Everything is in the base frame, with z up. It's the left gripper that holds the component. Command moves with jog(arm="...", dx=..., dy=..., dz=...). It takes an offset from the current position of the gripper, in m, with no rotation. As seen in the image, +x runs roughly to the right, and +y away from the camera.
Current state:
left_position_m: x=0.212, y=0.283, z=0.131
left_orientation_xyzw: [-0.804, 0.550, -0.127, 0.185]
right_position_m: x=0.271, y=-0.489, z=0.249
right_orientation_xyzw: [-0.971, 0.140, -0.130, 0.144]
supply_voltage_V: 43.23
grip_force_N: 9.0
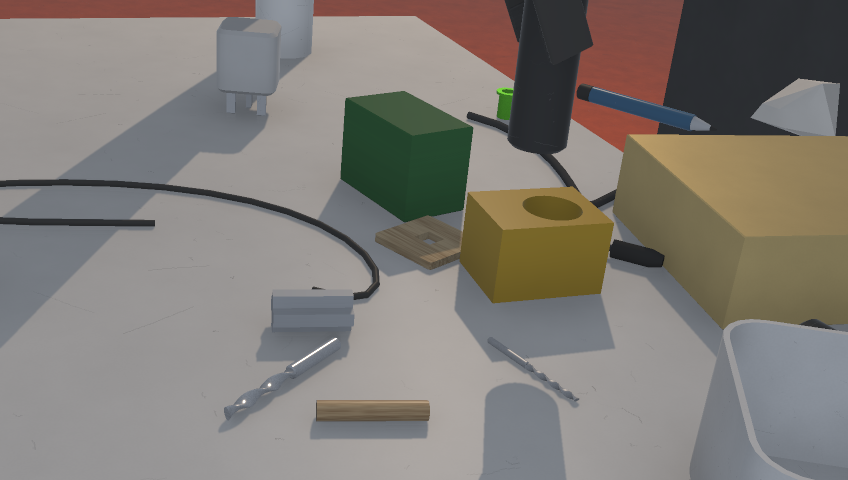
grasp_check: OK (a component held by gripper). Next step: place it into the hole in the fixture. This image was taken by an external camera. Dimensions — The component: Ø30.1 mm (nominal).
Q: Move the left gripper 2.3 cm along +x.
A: jog(arm="left", dx=0.023, dy=0.000, dz=0.000)
